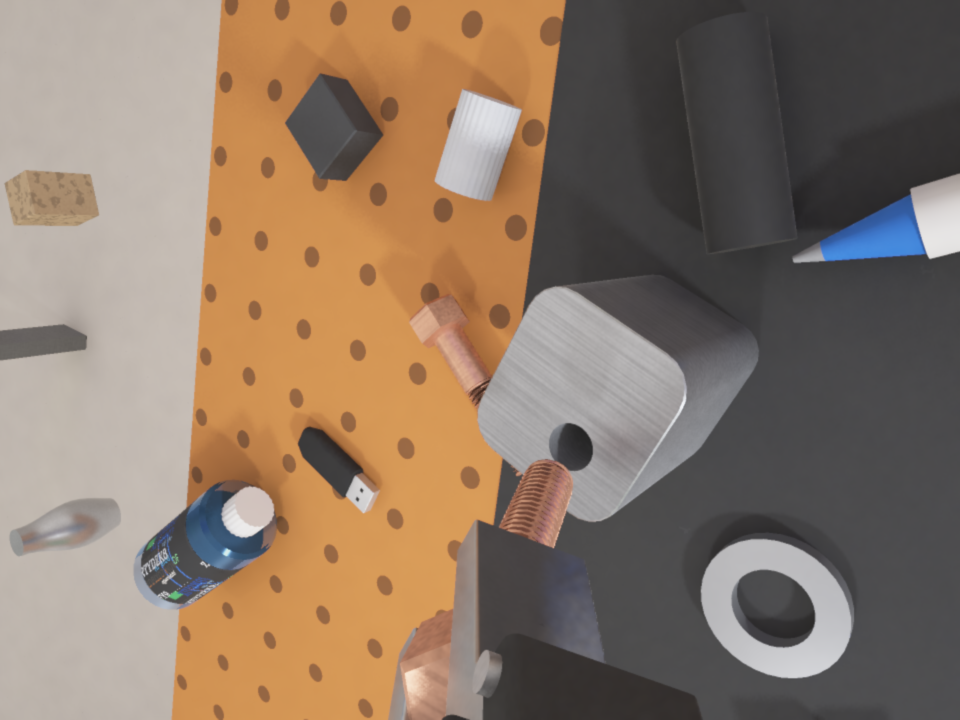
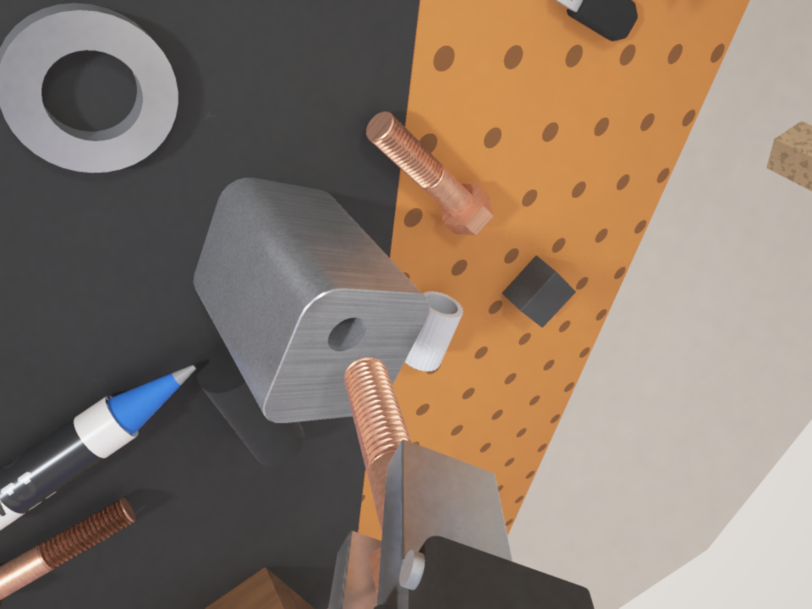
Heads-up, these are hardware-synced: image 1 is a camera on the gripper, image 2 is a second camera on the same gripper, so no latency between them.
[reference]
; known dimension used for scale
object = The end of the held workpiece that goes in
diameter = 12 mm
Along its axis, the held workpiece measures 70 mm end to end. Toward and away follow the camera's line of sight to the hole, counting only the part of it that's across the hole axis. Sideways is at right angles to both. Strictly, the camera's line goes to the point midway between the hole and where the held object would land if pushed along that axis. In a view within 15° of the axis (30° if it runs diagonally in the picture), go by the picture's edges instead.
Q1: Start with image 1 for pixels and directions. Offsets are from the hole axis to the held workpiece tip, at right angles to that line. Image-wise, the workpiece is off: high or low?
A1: Low

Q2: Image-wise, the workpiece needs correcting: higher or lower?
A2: Higher

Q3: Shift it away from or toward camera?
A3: Away

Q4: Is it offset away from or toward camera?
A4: Toward

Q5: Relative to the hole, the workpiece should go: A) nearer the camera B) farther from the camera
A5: B

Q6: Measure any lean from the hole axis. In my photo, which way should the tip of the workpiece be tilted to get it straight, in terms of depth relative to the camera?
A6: Toward the camera

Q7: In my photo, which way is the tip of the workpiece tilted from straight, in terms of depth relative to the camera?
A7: Away from the camera

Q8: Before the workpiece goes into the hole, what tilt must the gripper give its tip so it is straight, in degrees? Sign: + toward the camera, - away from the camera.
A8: +9°

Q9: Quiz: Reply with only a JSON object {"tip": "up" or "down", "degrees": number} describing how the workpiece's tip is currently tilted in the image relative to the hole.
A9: {"tip": "up", "degrees": 19}

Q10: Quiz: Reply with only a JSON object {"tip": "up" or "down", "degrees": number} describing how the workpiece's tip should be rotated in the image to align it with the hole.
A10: {"tip": "down", "degrees": 19}
